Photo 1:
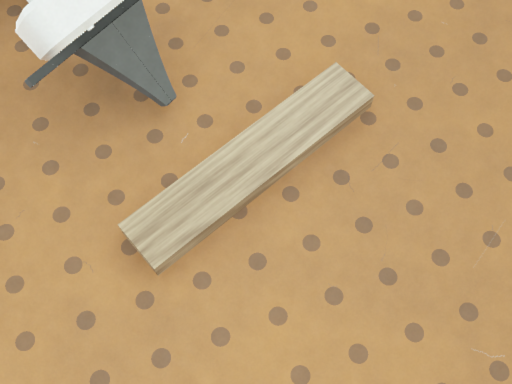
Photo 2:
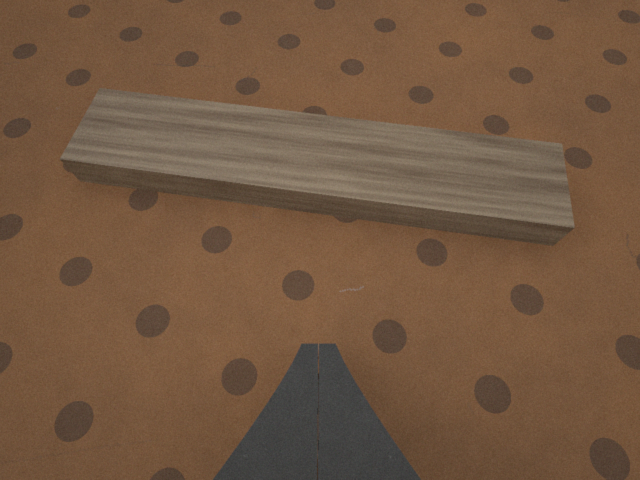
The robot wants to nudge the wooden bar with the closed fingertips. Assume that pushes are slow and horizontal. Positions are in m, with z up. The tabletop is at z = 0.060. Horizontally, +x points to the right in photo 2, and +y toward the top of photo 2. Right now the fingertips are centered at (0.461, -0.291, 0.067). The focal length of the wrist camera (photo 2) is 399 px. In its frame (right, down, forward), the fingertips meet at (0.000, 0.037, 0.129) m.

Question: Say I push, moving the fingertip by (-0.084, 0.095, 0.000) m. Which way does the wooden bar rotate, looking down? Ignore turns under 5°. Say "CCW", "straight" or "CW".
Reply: CW

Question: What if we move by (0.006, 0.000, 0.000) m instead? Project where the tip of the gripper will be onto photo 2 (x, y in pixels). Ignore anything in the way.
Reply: (337, 355)

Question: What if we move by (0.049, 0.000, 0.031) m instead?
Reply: (512, 330)

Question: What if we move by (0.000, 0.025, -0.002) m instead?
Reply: (318, 282)

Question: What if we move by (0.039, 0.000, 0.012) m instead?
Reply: (448, 346)

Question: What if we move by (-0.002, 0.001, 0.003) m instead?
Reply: (311, 348)
